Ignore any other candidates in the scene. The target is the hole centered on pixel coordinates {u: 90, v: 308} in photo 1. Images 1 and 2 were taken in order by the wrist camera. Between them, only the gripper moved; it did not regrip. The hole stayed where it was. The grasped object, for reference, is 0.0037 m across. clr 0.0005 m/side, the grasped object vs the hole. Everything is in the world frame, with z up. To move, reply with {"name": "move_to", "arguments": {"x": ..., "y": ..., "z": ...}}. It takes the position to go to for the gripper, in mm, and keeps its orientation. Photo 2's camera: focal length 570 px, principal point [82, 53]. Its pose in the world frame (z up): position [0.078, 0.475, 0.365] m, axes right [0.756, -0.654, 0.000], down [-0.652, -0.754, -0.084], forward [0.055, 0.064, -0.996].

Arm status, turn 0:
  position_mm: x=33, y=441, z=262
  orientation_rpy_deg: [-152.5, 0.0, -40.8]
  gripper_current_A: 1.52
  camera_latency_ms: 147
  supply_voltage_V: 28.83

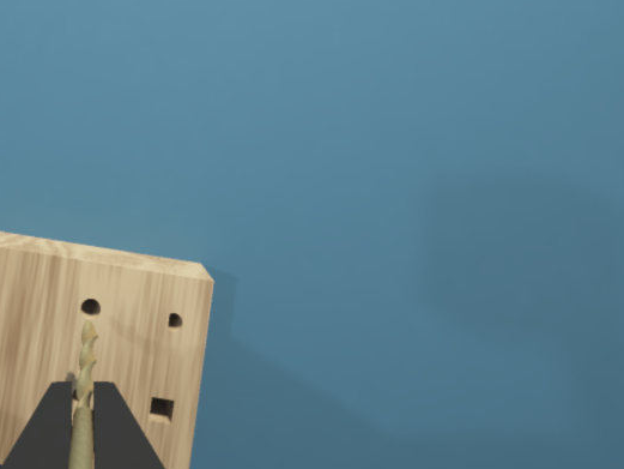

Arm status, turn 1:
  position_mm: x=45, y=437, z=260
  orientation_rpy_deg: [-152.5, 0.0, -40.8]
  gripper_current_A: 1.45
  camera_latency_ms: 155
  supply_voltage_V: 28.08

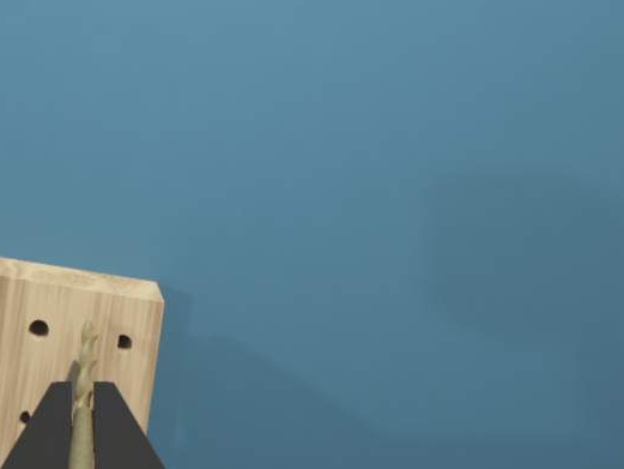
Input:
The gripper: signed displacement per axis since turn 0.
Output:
x=12, y=-4, z=-2
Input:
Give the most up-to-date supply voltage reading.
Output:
28.08 V
